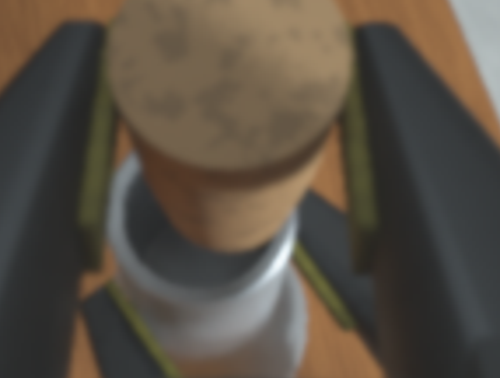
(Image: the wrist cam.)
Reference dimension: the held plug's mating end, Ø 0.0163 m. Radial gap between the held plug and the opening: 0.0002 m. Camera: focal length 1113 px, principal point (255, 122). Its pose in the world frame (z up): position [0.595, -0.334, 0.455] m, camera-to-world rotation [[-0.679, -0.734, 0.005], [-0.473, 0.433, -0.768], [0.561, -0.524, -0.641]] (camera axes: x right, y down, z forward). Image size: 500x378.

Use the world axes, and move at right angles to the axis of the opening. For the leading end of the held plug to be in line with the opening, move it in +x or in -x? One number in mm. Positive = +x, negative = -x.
2.2
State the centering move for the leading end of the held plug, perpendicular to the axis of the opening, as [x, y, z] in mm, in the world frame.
[2.2, 1.2, -1.4]
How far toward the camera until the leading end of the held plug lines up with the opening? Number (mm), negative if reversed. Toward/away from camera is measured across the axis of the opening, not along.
-0.4
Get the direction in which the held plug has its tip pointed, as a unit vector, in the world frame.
[-0.24, -0.56, -0.80]
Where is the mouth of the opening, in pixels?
(200, 211)
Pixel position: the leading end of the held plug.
(228, 185)
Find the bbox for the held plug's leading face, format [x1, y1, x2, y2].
[161, 123, 295, 250]
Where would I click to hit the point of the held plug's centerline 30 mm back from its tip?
(229, 61)
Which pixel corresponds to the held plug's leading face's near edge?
(229, 251)
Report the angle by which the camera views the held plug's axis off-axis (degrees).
17.3°
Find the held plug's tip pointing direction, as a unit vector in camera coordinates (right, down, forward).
[-0.02, 0.35, 0.94]
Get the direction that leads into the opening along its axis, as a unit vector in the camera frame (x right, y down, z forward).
[-0.03, 0.35, 0.94]
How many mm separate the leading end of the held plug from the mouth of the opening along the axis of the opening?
10.3 mm
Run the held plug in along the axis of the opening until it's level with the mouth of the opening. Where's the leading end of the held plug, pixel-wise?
(227, 214)
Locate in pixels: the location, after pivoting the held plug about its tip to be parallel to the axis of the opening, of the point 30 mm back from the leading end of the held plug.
(233, 61)
